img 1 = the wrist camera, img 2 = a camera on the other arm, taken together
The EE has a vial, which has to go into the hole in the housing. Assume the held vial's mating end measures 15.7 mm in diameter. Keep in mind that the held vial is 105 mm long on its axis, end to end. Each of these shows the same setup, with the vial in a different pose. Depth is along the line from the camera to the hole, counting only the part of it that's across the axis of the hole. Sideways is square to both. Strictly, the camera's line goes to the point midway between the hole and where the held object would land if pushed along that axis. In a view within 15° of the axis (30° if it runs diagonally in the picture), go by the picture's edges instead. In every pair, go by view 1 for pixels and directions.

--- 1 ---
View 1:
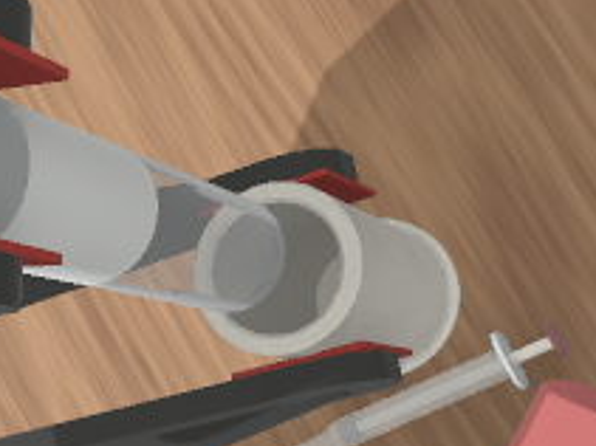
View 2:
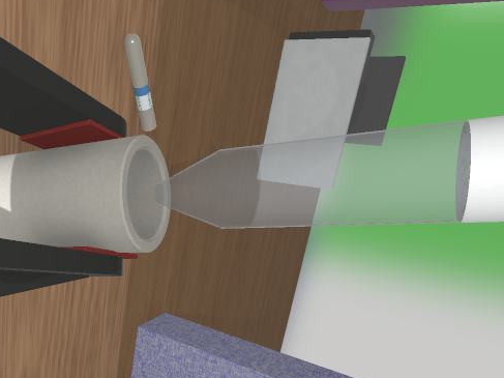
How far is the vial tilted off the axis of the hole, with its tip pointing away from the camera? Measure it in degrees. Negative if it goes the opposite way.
0

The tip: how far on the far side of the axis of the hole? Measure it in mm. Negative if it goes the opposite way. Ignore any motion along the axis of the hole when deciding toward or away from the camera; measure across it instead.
0.0

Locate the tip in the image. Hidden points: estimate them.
[267, 266]

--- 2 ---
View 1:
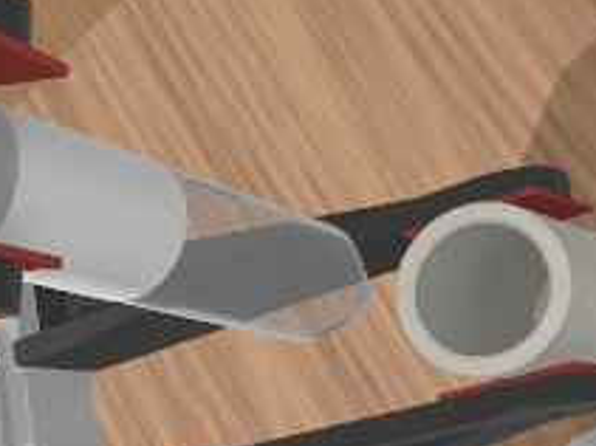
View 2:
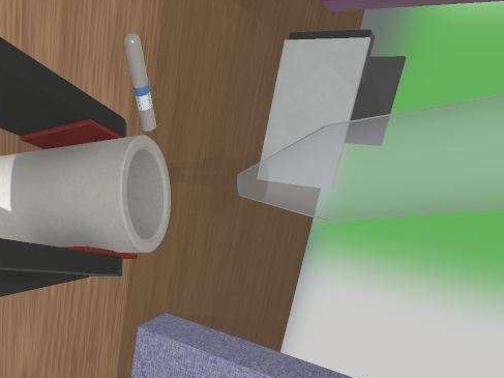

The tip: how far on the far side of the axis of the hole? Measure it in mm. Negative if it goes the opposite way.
6.2

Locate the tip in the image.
[359, 297]

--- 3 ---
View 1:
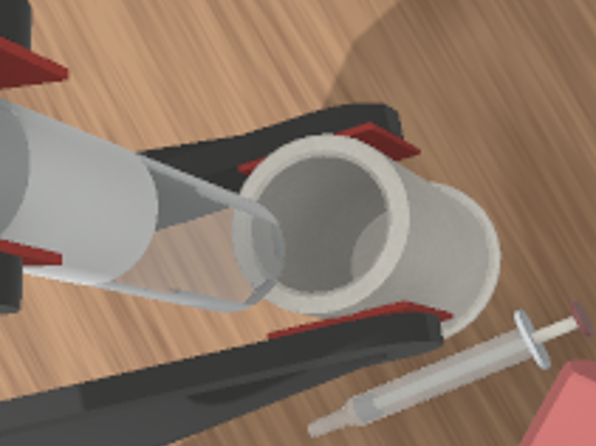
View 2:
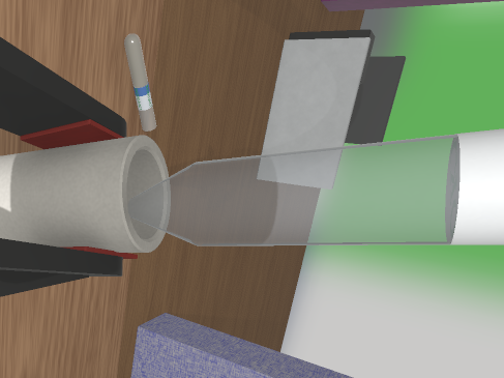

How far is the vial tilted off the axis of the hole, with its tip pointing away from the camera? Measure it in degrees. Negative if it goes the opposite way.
0

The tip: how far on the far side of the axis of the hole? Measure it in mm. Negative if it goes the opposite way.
4.2

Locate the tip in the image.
[267, 266]

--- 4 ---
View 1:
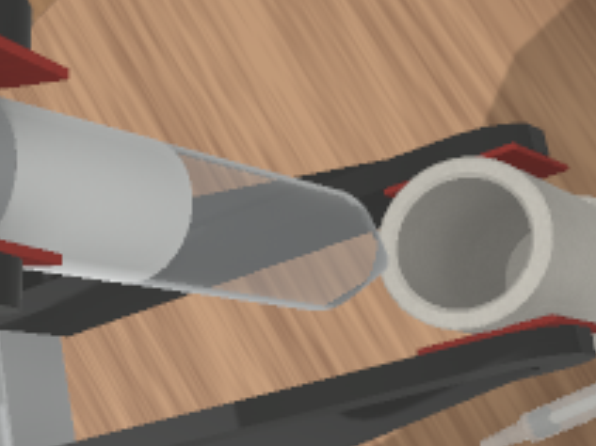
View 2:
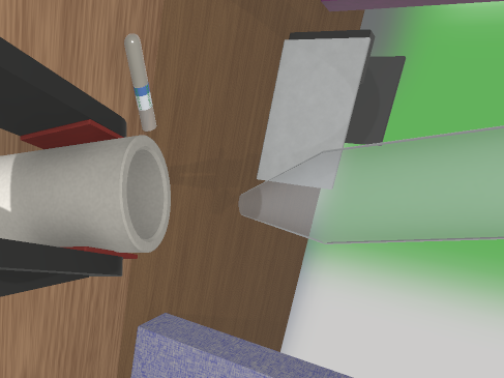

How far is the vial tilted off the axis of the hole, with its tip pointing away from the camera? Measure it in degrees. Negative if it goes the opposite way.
-4

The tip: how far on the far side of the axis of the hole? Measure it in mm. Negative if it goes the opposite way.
1.3

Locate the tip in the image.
[375, 261]

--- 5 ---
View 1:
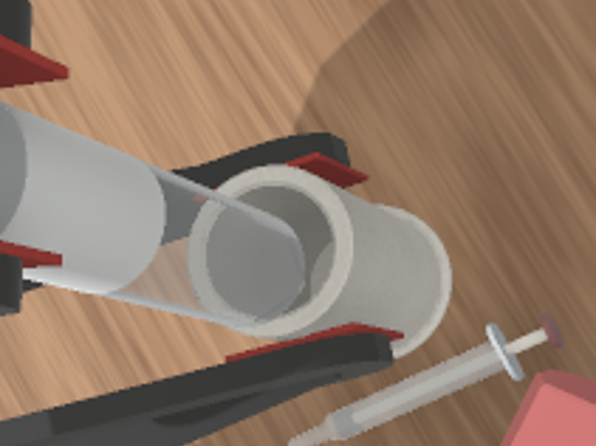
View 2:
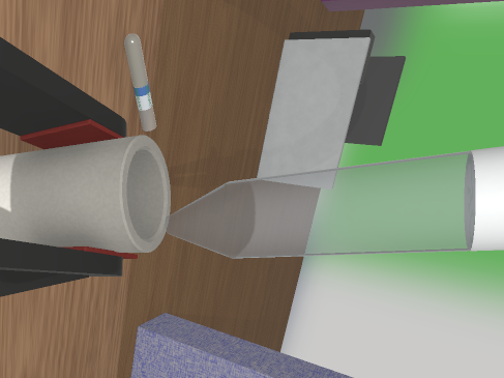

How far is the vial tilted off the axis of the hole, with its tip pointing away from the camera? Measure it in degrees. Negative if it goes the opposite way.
-3

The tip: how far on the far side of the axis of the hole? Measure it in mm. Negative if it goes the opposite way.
-6.5

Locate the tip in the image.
[290, 283]
